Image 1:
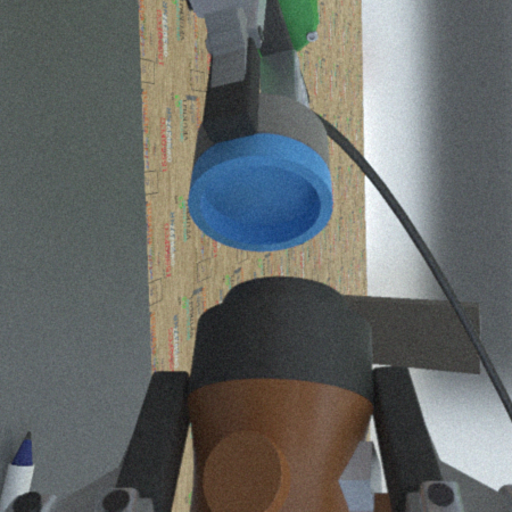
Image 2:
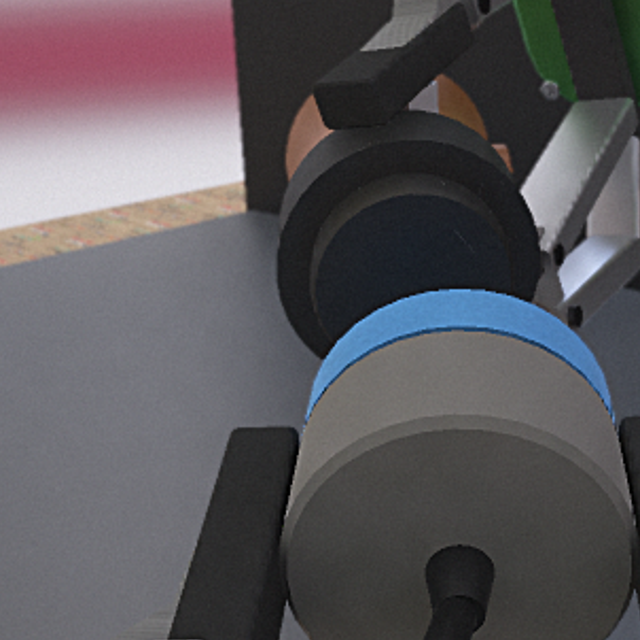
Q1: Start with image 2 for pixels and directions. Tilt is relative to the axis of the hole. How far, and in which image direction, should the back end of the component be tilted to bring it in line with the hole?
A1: 7.0° to the right
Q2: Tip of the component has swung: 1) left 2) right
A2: 2
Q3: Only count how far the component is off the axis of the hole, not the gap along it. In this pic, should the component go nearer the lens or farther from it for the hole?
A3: Farther
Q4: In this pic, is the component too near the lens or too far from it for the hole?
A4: Too near
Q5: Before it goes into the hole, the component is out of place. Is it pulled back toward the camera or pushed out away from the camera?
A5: Pulled back
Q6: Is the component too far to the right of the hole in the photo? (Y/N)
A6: N
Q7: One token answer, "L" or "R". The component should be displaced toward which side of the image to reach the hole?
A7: R
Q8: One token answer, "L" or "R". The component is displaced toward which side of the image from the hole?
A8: L
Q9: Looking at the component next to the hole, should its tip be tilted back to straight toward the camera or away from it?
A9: Its tip should be tilted back away from the camera.
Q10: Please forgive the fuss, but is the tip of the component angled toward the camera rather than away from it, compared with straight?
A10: Yes
